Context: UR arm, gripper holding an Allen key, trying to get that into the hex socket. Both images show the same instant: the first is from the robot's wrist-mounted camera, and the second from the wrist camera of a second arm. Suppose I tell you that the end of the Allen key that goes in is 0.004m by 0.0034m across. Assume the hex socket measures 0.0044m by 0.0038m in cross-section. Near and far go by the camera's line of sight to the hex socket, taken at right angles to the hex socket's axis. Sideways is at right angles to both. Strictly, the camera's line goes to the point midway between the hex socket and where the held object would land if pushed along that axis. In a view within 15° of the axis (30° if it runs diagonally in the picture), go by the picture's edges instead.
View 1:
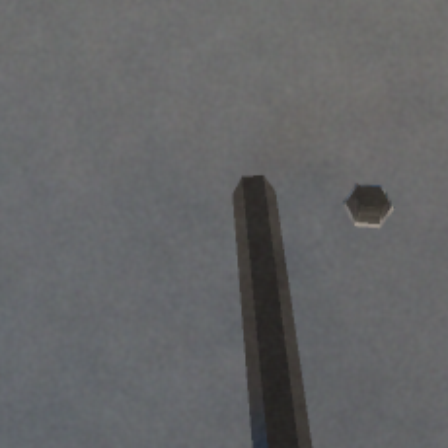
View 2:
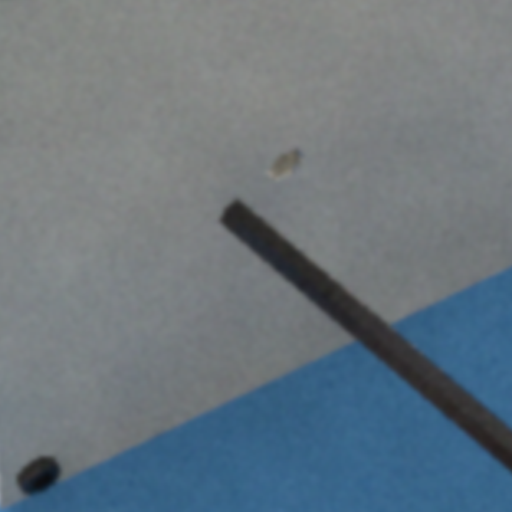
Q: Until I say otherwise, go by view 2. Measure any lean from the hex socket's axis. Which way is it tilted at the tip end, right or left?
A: left
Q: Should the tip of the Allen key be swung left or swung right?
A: It should be swung right.
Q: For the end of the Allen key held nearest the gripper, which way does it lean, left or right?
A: right
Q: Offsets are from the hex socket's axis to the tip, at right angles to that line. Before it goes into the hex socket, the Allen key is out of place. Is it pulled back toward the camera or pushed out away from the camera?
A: Pulled back
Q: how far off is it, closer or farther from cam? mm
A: closer, 6.4 mm
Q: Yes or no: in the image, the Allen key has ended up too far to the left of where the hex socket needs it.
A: Yes
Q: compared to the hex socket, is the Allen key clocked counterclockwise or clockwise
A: counterclockwise
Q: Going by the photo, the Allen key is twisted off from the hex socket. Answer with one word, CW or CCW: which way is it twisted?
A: CCW
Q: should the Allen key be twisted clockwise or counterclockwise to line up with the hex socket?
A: clockwise
